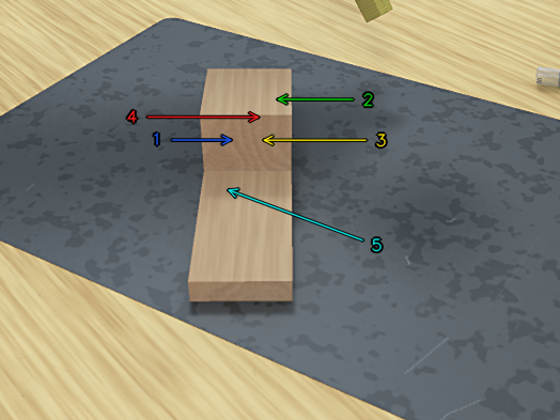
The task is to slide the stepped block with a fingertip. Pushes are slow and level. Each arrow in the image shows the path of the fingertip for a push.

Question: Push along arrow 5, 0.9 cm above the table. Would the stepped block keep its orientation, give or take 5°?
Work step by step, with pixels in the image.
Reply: The push goes from (362, 240) to (228, 190).
In the image, it goes mostly left.
The center of mass is at (247, 157). Projected to the push's height, it's at (248, 172).
The push's line passes below the center of mass.
Pushing left, below the center of mass, turns it clockwise.
Answer: No
